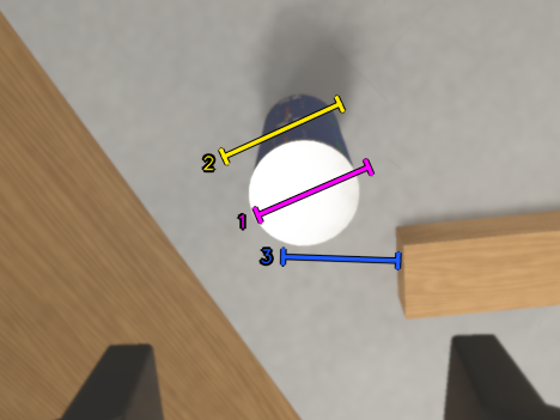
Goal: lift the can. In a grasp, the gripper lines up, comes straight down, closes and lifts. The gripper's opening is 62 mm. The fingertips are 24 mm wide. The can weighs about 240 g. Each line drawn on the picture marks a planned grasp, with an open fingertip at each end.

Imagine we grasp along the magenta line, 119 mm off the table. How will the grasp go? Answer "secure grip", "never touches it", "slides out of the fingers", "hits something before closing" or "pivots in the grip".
secure grip
